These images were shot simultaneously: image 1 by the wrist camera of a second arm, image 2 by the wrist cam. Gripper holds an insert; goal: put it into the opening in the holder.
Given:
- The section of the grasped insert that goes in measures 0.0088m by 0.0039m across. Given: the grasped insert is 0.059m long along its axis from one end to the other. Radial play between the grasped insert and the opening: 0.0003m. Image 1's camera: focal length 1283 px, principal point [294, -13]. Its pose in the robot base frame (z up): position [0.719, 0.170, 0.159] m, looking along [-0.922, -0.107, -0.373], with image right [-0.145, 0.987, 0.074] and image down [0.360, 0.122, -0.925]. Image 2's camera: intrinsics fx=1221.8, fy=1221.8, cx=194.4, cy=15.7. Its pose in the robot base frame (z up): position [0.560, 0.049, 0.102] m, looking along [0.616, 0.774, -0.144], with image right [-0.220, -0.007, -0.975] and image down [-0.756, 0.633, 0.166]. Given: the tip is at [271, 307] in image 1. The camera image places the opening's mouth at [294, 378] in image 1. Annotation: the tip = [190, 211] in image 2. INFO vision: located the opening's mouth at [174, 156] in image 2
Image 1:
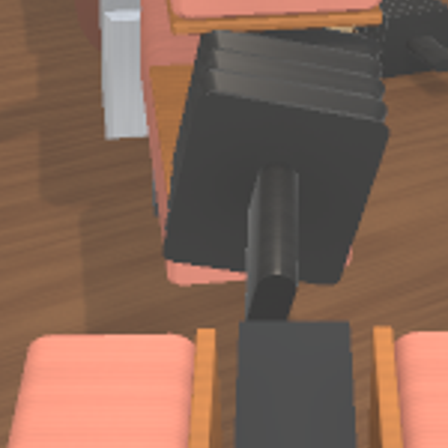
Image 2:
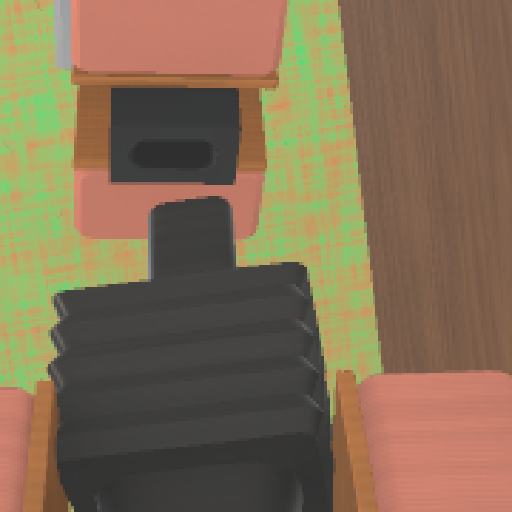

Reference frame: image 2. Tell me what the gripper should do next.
Turn the insert 13° clockwise, as seen from its rear end. Shift the insert 1.6 mm left and 2.0 mm away from the camera. Then guide it straight in.

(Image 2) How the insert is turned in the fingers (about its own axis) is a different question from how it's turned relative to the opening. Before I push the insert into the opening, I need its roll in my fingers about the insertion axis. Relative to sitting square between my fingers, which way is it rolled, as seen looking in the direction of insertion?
Counterclockwise

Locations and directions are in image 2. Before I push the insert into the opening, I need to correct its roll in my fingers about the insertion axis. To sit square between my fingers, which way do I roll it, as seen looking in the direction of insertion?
Clockwise
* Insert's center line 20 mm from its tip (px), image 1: [272, 163]
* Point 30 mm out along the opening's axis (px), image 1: [292, 149]
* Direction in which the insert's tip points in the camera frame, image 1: [0.01, 0.54, -0.84]
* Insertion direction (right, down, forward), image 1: [0.01, 0.54, -0.84]
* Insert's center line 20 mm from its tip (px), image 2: [195, 383]
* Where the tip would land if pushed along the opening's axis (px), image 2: [188, 143]
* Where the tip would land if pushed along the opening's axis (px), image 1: [270, 390]

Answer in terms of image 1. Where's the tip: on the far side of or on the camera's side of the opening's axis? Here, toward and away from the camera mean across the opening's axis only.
Far side

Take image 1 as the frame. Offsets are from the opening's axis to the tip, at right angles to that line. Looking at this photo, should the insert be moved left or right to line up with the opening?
It should be moved right.

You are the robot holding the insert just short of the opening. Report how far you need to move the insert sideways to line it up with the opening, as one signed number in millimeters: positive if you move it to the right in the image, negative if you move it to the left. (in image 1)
+2.1 mm
